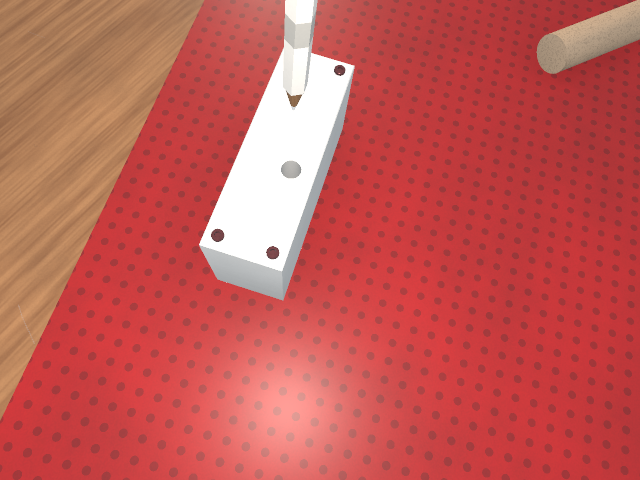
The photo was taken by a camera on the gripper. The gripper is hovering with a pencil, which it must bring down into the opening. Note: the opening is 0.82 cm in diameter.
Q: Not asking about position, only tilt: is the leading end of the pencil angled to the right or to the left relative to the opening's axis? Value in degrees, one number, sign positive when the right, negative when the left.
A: -2

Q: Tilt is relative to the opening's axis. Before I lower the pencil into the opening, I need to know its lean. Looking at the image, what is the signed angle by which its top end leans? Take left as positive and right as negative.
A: -2°

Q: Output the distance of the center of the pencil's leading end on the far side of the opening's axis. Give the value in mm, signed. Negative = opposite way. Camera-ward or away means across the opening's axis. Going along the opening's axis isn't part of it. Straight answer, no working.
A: +4.8

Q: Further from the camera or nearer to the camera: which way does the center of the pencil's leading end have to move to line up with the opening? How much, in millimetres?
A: Nearer, 4.8 mm

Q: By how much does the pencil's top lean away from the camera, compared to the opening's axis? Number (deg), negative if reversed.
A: -6

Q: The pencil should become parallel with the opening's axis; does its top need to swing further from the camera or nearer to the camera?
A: Further
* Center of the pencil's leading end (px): (293, 109)
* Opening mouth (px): (291, 169)
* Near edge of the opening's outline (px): (290, 178)
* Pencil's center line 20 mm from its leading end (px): (295, 75)
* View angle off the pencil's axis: 29°
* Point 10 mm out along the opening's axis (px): (291, 156)
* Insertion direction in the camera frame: [-0.07, 0.34, 0.94]
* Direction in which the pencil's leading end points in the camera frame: [-0.09, 0.23, 0.97]
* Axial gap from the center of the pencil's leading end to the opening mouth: 33.5 mm
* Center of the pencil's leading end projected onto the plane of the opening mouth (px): (292, 159)
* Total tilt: 6°
